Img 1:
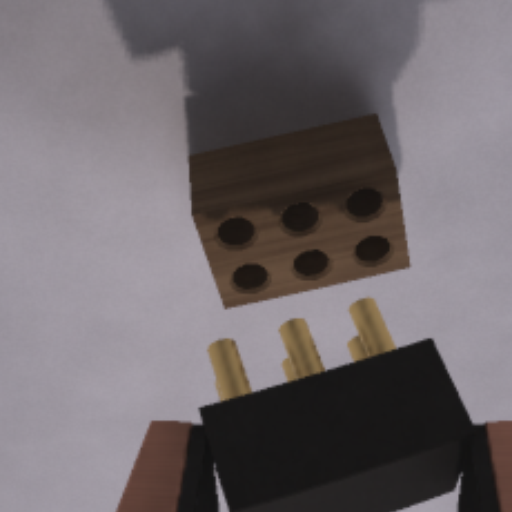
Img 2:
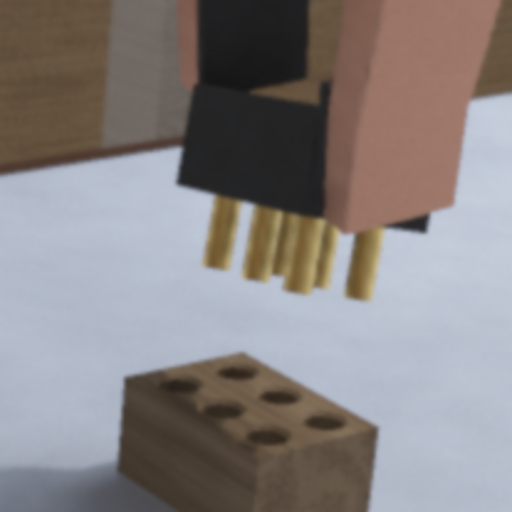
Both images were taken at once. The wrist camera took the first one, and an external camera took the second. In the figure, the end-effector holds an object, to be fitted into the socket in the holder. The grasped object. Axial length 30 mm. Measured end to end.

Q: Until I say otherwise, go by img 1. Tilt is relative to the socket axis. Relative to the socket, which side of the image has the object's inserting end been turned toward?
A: Left
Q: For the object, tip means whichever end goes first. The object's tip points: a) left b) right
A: a
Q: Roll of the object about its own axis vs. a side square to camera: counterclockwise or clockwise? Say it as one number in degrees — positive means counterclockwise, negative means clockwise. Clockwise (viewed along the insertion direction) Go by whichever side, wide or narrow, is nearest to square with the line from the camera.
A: -8
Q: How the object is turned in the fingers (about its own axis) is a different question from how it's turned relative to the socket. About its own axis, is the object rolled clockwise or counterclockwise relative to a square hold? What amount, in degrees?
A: Clockwise, 1°
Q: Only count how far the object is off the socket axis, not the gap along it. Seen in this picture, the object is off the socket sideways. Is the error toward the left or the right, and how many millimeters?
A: Toward the left, 6 mm
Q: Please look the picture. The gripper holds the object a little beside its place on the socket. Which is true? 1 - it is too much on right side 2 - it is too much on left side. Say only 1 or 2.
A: 2
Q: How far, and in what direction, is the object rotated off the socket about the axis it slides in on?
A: 7 degrees clockwise
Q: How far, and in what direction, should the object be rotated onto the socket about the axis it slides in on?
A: 7 degrees counterclockwise
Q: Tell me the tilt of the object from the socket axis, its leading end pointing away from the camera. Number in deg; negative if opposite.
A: -13
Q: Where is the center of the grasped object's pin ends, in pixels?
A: (293, 344)
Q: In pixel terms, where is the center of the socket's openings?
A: (306, 243)
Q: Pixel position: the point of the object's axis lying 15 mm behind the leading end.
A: (322, 420)
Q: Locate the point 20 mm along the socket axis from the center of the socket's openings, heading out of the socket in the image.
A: (322, 321)
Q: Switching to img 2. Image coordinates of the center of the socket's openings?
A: (250, 401)
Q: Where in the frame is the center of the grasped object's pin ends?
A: (285, 283)
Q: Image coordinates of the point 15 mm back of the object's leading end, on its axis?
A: (301, 194)
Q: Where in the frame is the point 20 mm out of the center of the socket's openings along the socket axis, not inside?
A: (261, 291)
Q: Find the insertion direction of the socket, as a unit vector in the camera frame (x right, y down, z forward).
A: [-0.14, 0.95, 0.29]
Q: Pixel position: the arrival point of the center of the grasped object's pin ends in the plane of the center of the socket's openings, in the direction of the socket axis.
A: (272, 413)
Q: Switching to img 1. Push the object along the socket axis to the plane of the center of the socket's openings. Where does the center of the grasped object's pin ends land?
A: (277, 250)
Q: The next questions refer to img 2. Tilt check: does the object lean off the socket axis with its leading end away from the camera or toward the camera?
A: Toward
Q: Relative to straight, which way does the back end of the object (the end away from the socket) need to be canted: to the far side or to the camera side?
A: Camera side
